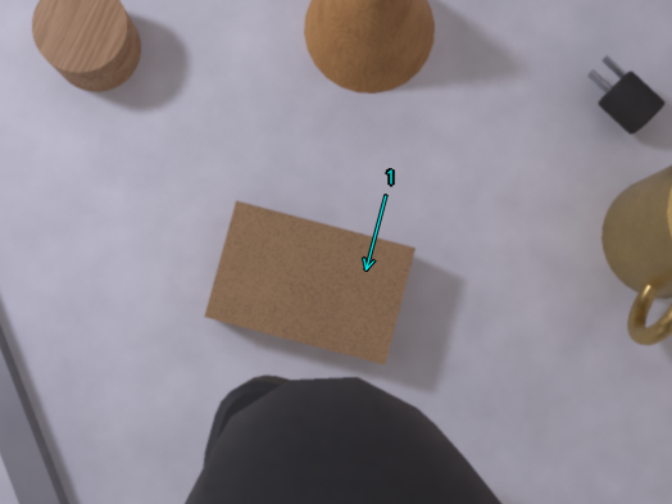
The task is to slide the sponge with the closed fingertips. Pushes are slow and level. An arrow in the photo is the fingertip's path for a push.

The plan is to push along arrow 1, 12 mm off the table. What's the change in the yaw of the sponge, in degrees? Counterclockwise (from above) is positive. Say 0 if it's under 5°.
-16
